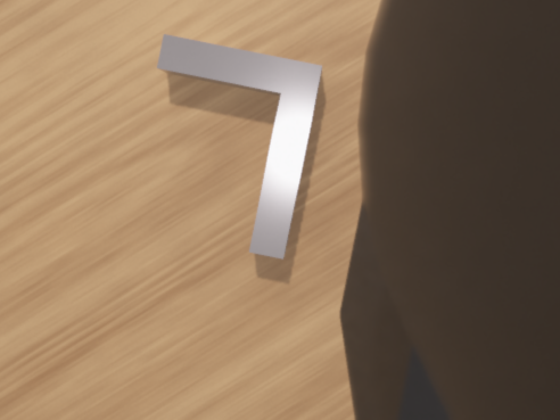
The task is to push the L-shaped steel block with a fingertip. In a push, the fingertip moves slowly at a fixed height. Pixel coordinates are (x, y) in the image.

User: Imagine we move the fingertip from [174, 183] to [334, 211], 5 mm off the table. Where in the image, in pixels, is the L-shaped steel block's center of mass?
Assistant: [262, 122]

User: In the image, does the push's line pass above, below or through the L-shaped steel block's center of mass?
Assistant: Below it

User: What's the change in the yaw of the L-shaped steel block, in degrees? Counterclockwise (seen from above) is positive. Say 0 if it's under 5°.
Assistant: 34
